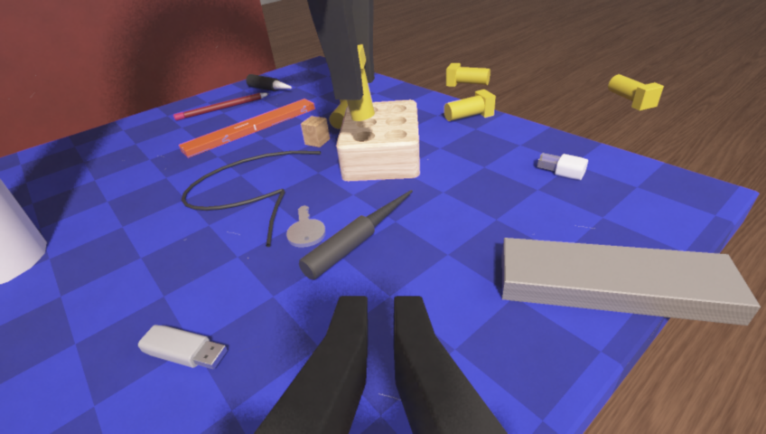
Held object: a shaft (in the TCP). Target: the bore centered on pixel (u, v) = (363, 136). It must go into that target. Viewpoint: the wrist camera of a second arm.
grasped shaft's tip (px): (363, 115)
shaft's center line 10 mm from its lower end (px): (359, 103)
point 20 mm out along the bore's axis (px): (361, 113)
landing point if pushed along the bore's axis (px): (366, 146)
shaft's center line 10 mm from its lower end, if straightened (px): (361, 103)
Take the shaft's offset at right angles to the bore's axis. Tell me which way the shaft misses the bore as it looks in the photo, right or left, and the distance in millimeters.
Right, 1.4 millimeters
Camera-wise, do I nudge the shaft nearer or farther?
farther
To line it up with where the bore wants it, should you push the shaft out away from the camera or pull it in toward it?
Push out
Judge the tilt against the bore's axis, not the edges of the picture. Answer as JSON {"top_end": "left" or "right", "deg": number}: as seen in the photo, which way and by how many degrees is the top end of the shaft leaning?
{"top_end": "left", "deg": 8}
